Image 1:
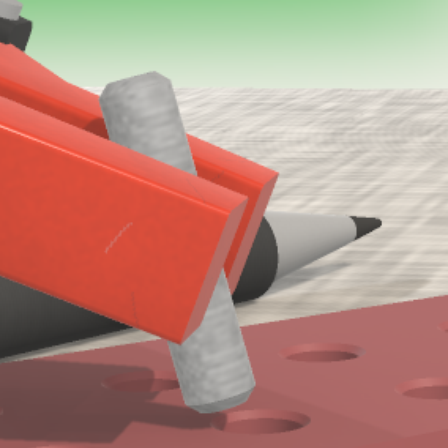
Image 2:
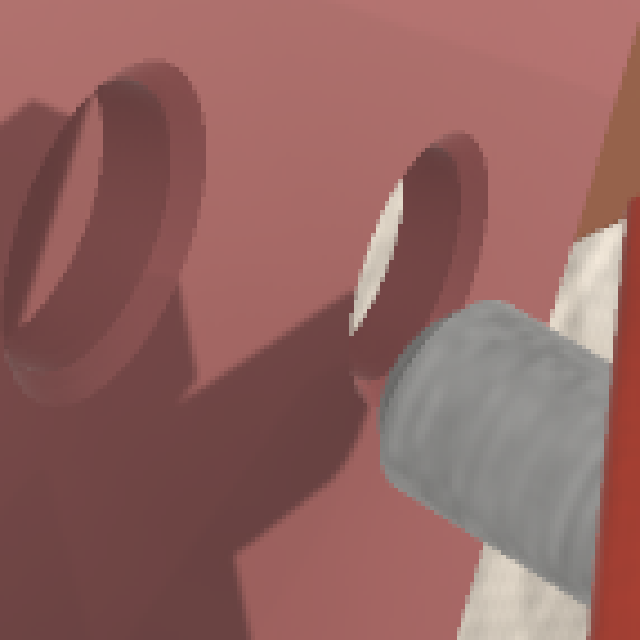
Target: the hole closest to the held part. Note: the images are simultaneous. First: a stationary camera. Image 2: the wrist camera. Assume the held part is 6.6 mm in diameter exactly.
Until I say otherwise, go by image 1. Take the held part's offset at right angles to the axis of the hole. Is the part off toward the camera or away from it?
toward
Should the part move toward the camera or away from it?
away
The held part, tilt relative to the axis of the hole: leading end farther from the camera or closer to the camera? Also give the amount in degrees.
4° closer
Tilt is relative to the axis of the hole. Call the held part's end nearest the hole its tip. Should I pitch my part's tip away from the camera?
Yes.
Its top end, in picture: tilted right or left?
left
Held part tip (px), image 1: (223, 405)
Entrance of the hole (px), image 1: (260, 421)
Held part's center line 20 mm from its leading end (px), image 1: (163, 193)
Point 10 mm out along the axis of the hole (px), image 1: (257, 314)
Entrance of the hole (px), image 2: (421, 269)
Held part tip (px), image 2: (427, 379)
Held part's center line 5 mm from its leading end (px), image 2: (547, 451)
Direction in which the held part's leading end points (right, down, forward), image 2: [-0.80, -0.37, 0.47]
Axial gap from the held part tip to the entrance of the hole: 1.7 mm
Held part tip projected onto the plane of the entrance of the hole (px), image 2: (378, 364)
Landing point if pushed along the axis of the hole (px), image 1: (224, 424)
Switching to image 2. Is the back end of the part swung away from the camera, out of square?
No
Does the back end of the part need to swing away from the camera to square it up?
Yes
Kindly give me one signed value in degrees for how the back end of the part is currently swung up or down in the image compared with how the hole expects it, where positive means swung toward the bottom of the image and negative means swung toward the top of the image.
+11°
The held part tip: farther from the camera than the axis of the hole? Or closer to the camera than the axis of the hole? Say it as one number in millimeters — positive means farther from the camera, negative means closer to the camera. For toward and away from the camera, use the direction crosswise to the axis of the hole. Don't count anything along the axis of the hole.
-0.9
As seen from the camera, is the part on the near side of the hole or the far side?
near
